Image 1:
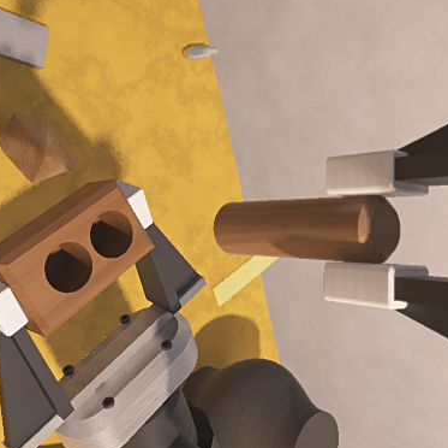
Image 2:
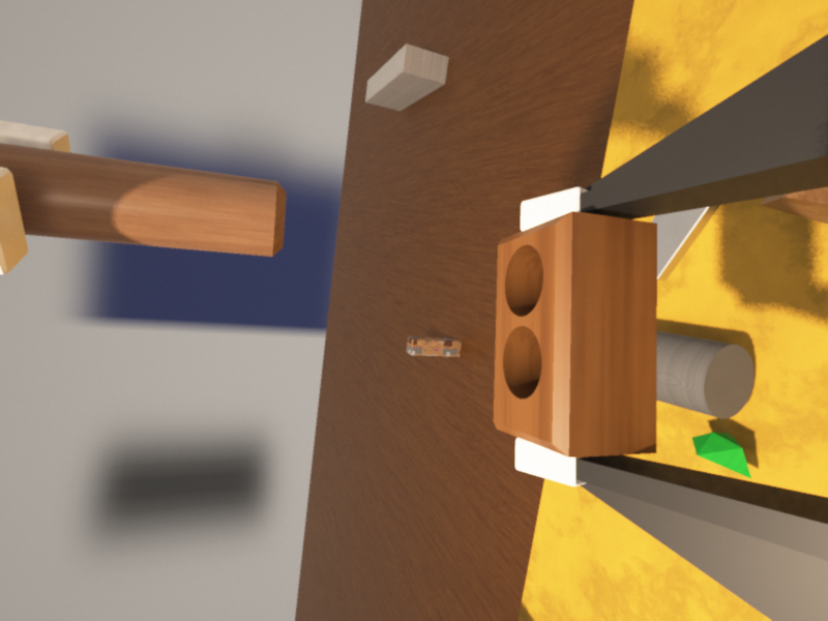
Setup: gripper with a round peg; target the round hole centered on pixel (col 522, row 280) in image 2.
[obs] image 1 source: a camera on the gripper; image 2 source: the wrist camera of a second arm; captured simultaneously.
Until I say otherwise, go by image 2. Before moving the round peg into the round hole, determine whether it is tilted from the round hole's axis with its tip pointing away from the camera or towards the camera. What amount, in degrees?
0°
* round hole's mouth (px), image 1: (112, 234)
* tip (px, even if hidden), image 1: (229, 227)
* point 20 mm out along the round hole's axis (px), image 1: (140, 235)
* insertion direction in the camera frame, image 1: [-0.63, 0.03, 0.78]
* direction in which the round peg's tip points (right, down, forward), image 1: [-0.63, 0.03, 0.78]
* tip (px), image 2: (283, 220)
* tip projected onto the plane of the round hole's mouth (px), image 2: (528, 247)
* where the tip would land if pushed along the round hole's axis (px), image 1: (130, 226)
